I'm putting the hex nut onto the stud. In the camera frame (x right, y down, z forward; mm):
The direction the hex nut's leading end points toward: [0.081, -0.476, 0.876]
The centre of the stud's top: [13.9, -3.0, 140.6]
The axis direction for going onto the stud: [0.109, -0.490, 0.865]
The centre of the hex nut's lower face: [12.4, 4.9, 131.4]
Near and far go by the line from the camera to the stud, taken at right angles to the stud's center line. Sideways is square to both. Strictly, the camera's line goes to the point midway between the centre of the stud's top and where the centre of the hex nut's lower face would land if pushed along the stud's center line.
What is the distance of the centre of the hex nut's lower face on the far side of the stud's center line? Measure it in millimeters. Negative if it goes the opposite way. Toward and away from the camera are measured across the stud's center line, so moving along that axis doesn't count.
+2
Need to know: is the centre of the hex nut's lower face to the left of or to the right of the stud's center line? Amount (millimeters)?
0 mm
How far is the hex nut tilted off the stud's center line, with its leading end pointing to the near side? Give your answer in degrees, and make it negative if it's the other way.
-1
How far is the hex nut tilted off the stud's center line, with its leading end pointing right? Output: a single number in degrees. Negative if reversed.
-2
